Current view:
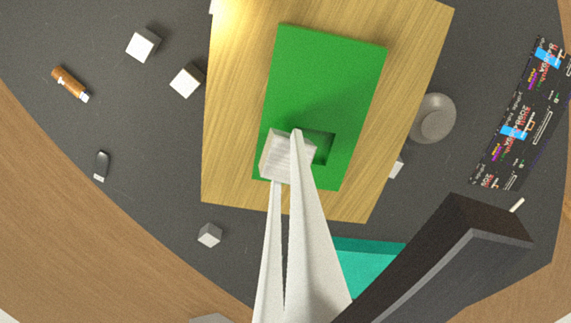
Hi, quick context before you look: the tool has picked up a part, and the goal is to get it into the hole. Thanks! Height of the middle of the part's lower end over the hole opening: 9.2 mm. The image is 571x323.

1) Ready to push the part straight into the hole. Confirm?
No. Tilt the part's tail end 9° to the left and 19° away from the viewer, pivoting on its leading end. Roll it 9° anticlockwise, as seen from its tail end. Shift the part 15.1 mm to the right and 4.1 mm away from the viewer. Then guide it straight in.
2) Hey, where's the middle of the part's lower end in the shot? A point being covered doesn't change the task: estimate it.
(283, 151)
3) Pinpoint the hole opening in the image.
(311, 147)
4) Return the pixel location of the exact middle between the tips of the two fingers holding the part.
(285, 157)
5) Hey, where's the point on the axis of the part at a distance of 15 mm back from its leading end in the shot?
(287, 159)
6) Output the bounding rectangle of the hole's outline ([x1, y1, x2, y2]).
[287, 126, 336, 166]
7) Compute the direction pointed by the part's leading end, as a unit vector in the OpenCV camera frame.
[-0.14, -0.28, 0.95]
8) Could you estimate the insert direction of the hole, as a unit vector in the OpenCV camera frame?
[0.00, -0.58, 0.82]
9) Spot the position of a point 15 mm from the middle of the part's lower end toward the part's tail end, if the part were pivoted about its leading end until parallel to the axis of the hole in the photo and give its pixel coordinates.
(283, 169)
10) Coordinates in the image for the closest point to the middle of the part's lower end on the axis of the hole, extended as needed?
(312, 156)
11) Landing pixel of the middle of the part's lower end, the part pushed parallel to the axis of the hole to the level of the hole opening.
(283, 142)
